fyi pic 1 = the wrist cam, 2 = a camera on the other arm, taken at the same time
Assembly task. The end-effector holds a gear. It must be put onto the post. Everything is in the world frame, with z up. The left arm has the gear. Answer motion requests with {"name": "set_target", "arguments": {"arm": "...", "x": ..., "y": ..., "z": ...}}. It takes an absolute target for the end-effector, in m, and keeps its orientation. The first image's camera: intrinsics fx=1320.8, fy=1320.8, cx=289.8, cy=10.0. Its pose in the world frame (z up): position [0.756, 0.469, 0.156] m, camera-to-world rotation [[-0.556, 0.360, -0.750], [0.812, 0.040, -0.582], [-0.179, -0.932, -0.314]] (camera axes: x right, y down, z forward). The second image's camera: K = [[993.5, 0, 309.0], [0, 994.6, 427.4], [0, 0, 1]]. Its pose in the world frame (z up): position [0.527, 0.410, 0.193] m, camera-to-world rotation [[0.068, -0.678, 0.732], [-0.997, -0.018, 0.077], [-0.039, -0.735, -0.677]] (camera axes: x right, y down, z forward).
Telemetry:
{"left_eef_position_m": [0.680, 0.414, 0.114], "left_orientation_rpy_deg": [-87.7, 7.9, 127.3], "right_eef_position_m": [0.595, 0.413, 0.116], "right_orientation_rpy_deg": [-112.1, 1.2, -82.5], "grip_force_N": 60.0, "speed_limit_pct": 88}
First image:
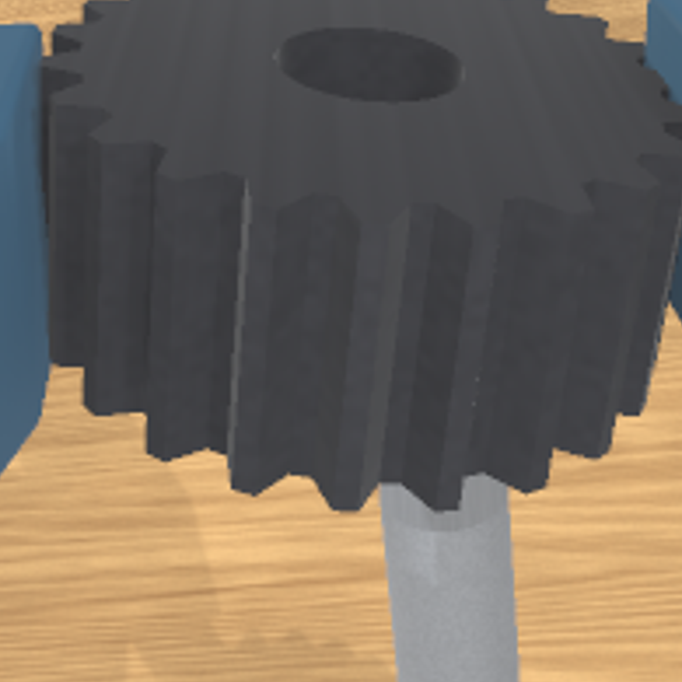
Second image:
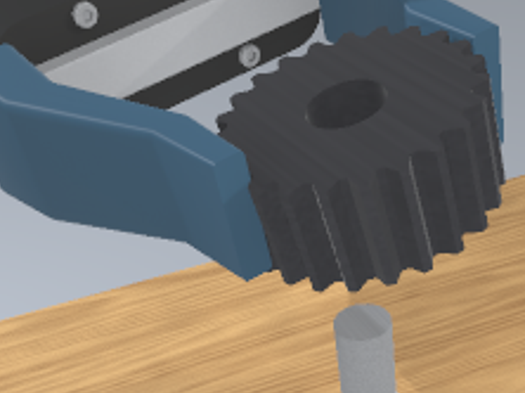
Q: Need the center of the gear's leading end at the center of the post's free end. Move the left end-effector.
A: {"name": "set_target", "arguments": {"arm": "left", "x": 0.674, "y": 0.416, "z": 0.092}}
